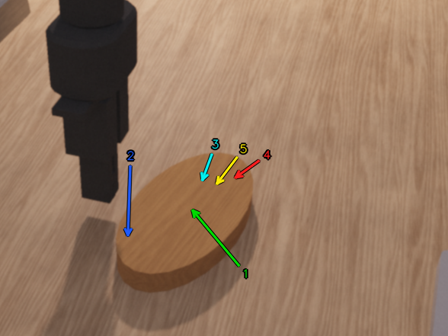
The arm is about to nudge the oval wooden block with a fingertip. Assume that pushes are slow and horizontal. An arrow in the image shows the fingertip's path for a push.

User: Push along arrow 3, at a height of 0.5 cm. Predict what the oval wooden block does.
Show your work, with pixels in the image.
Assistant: The push goes from (211, 154) to (202, 179).
In the image, it goes mostly down.
The center of mass is at (187, 216). Projected to the push's height, it's at (187, 221).
The push's line passes through the center of mass.
Pushing down, through the center of mass, slides it with almost no turn.
Answer: It slides along with almost no turn.
